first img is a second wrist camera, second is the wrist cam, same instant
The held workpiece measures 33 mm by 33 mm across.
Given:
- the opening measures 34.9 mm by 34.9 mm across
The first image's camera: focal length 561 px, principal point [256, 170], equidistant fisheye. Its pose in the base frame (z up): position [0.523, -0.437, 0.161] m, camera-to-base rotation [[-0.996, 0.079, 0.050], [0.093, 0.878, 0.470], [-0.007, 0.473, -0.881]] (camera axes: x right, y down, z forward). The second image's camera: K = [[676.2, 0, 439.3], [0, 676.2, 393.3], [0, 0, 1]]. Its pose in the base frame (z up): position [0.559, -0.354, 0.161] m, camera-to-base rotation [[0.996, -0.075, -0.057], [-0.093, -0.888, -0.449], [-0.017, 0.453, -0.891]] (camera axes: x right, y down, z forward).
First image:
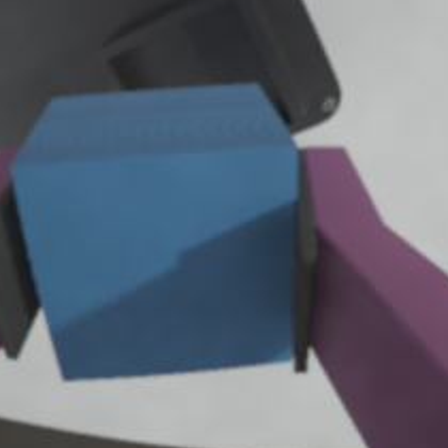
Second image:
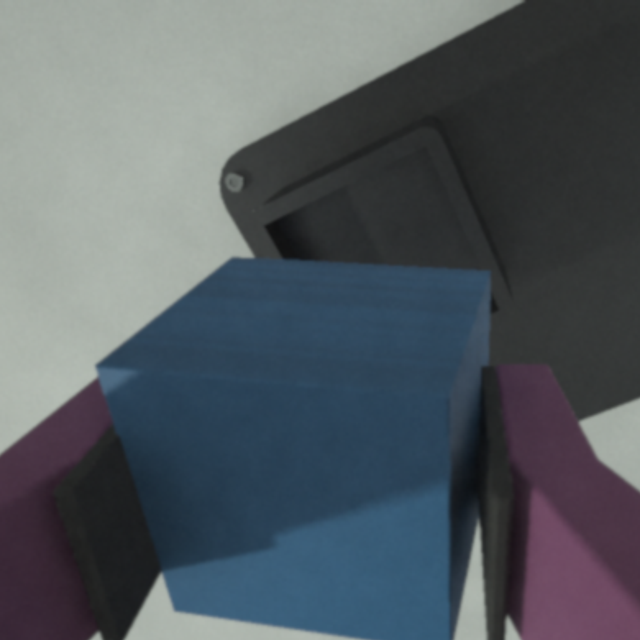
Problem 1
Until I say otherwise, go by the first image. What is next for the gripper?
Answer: Swing the held workpiece's rear end 8° left and 8° to the far side, pivoting on its leading end. Twist it 25° counterclockwise, as seen from its rear end. Move the held workpiece 2.2 mm right. Then push it straight in.
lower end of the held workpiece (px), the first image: [162, 183]
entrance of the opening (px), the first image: [200, 90]
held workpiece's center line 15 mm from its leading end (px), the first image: [163, 226]
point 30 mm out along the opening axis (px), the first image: [186, 143]
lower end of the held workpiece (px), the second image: [367, 379]
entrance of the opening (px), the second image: [384, 269]
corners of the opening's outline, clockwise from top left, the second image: [263, 225], [426, 145], [499, 310], [348, 374]
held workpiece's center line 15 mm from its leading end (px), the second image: [331, 442]
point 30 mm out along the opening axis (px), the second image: [367, 323]
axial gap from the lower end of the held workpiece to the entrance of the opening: 48.2 mm
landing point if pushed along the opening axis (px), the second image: [394, 274]
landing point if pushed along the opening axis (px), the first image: [192, 87]
